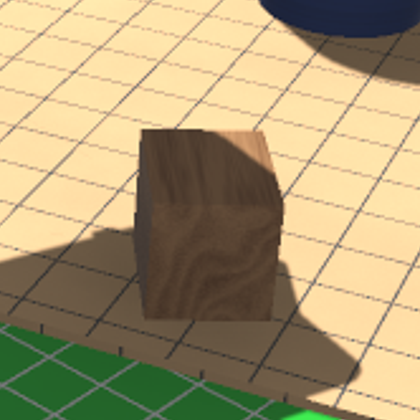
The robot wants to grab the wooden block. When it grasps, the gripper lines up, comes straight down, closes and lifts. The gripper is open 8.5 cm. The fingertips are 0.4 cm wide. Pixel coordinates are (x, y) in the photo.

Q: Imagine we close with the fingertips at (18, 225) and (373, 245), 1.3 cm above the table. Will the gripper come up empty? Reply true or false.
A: false
